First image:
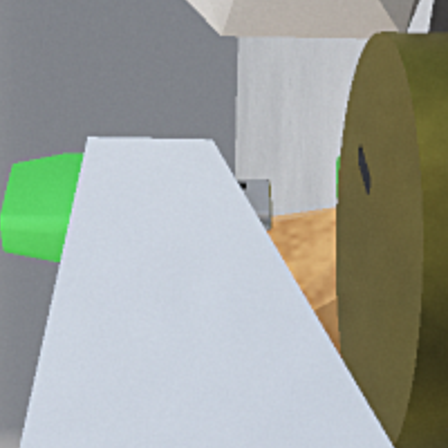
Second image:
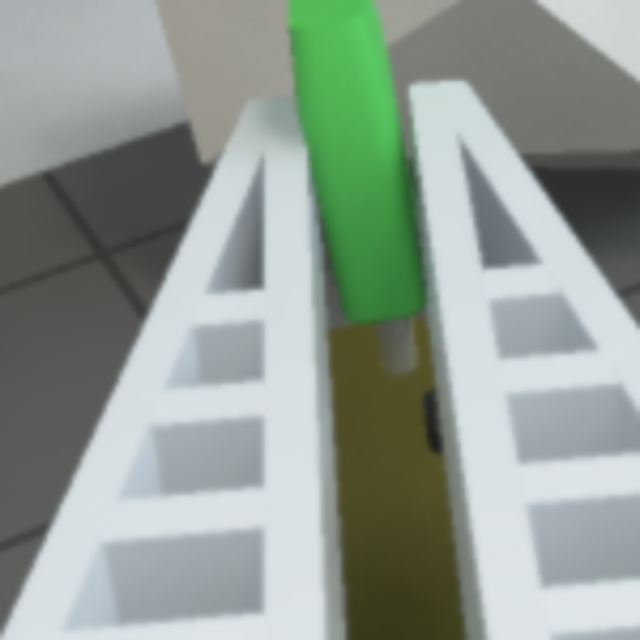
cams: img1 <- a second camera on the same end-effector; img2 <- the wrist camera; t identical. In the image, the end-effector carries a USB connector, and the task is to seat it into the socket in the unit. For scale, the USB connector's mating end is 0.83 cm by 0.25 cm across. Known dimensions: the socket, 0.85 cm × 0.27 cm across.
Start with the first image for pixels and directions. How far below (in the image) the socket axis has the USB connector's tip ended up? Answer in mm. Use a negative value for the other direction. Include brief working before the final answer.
Tip at [271, 204], socket at [364, 169]
Gap along the axis ≈ 10.8 mm
Pushed straight in, it lands at [366, 204]
Its miss has a component of 35.1 px toward the bottom of the picture
Scale that way ≈ 8.79 px/mm
Offset = 35.1 / 8.79 = 4.0 mm
Answer: 4.0
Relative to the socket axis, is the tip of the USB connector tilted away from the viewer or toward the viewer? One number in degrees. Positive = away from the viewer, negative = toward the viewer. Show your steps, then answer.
If it were straight, the USB connector would be seen about 83° from end-on
It's seen about 87° from end-on
Its back end leans 87 - 83 = 4° away from the viewer, so its tip points toward the viewer
Answer: -4
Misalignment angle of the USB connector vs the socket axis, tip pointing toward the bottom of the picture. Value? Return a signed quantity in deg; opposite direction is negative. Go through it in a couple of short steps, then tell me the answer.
Tip at [271, 204]
20 mm back along its center line: [95, 206]
If it were straight, that would be at [94, 203]
The difference has a component of 2.7 px toward the bottom of the picture
At about 8.8 px/mm, that's 2.7 / 8.8 = 0.3 mm
Its back end leans asin(0.3 / 20) = 1° that way, so its tip points toward the top of the picture
Answer: -1
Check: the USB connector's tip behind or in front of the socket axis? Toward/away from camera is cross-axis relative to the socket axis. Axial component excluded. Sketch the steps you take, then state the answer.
The first image: tip at [271, 204], socket at [364, 169]
The second image: tip at [398, 345], socket at [441, 420]
Let g be the gap along the axis, d the offset away from the first image's camera, and s the offset downward in the first image
s ≈ 4.0 mm
In the first image it looks 10.3 mm out along the axis: 0.98 g + 0.19 d = 10.3
In the second image it looks -2.5 mm across the axis (right is positive): -0.56 d - 0.83 s = -2.5
Solving: g = 10.8 mm, d = -1.5 mm
Answer: in front
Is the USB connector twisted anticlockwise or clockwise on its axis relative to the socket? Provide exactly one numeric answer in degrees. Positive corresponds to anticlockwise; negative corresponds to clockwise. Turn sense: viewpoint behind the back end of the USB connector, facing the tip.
-1
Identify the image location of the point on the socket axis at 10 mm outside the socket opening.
[276, 168]
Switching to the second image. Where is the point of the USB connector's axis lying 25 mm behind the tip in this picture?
[337, 51]
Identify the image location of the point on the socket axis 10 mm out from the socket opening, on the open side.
[428, 322]
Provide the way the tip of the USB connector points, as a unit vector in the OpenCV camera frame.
[0.17, 0.83, 0.53]
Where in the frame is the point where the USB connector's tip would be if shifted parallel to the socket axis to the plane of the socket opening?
[413, 452]
